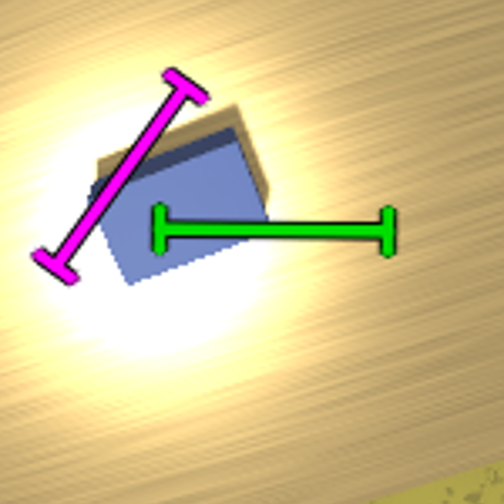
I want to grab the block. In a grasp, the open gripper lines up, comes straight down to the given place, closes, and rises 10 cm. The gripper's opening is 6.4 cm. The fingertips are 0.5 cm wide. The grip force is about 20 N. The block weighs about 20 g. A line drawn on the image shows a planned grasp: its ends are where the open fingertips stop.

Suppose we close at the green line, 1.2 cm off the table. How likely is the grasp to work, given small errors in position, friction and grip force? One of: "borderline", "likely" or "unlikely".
unlikely
